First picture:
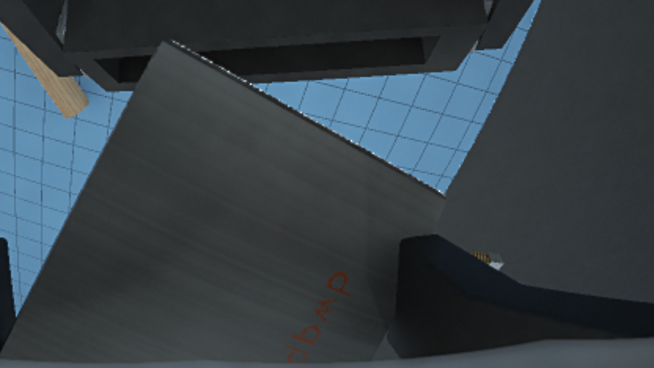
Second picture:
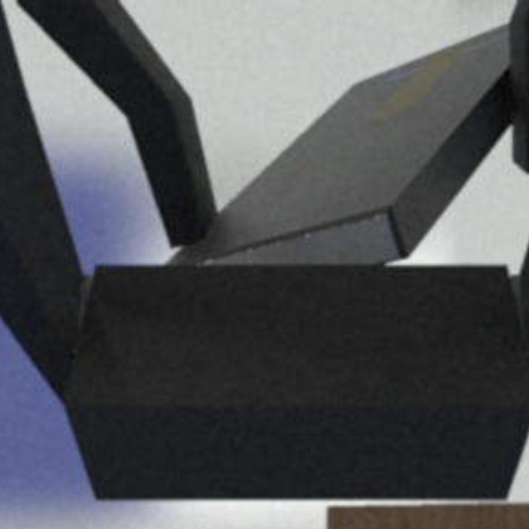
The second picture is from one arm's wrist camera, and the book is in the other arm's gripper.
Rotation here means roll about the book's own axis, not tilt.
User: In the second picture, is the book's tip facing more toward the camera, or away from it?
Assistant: toward
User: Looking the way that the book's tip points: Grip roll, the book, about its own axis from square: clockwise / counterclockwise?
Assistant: clockwise
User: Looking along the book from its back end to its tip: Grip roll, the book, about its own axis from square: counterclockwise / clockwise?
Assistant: clockwise
